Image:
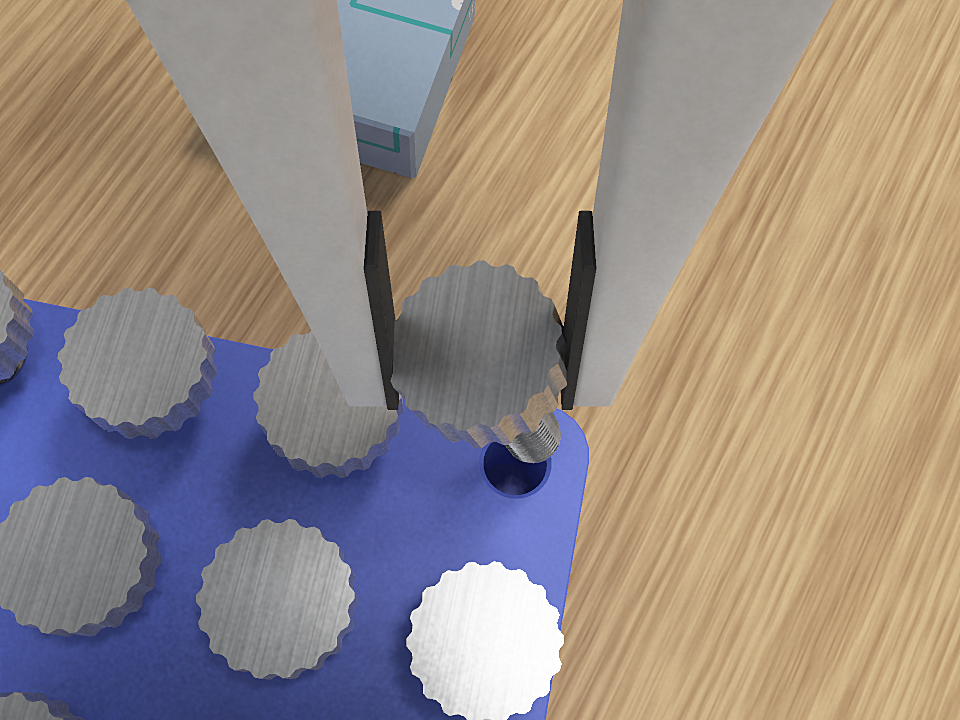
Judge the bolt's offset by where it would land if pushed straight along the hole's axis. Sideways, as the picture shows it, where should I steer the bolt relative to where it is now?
Further left

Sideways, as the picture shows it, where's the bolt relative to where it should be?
Too far right

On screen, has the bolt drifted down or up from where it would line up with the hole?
Up

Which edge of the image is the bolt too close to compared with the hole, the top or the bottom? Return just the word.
top

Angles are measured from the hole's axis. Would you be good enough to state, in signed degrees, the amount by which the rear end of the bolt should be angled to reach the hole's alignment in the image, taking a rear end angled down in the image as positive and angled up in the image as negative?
+2°

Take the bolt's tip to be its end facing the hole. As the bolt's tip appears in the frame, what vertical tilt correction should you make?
Tip tilted up

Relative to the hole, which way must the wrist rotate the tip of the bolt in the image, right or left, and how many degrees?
Left, 15 degrees

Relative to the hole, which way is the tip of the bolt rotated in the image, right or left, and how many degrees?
Right, 15 degrees
